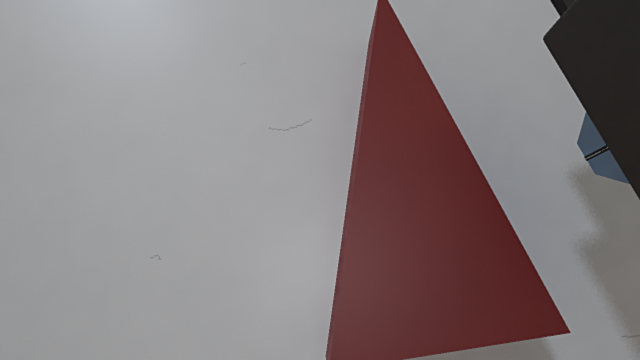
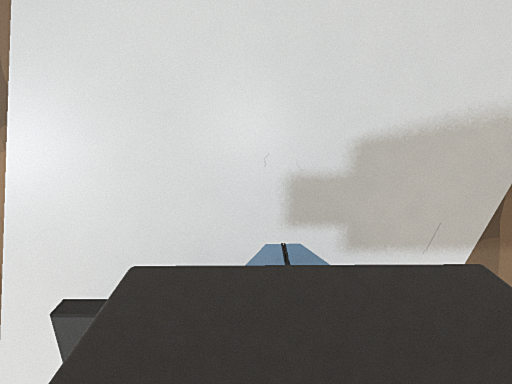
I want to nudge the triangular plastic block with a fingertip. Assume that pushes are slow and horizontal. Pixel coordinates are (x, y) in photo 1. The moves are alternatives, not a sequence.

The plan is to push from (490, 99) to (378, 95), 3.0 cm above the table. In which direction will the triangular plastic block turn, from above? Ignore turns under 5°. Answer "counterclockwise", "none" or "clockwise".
counterclockwise

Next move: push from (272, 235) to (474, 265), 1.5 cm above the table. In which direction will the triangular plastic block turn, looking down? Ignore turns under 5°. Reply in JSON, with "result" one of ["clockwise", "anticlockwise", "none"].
{"result": "anticlockwise"}

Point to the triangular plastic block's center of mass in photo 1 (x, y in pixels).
(413, 226)

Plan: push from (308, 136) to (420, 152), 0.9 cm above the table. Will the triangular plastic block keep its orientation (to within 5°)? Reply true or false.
false
